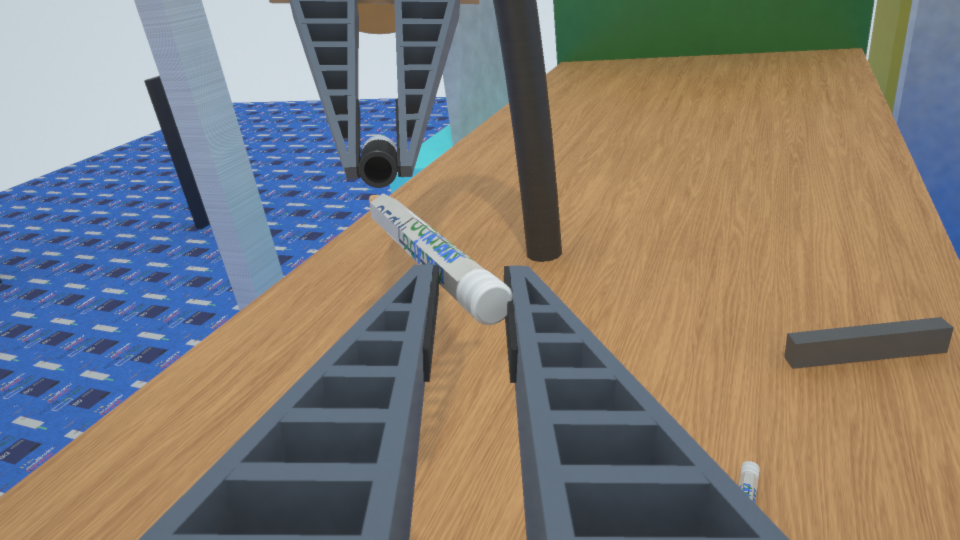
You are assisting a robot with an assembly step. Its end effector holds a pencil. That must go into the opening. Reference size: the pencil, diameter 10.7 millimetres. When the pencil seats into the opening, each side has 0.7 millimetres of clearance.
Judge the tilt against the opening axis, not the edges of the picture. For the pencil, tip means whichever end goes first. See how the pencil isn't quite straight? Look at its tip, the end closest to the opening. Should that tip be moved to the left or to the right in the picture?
Right
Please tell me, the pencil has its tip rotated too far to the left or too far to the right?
Too far to the left.
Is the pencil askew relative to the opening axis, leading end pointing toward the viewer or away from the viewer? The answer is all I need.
Away
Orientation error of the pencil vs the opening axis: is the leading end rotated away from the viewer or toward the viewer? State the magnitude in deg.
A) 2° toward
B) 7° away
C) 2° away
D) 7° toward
B
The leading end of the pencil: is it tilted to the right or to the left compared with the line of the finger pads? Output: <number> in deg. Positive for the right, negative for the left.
-23
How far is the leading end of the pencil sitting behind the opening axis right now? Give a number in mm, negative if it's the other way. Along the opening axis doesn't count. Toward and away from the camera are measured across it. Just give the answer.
-2.9
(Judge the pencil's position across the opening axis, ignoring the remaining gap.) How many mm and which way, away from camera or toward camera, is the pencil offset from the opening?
2.9 mm toward the camera.
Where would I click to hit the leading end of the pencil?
(370, 196)
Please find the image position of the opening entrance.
(378, 169)
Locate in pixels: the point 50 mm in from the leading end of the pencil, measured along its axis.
(412, 233)
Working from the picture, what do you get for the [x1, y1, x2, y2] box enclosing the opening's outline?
[364, 156, 391, 183]
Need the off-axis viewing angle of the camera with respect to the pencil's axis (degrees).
20°
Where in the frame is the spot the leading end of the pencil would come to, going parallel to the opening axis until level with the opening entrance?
(374, 162)
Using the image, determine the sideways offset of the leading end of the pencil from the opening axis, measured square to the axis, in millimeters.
3.4 mm
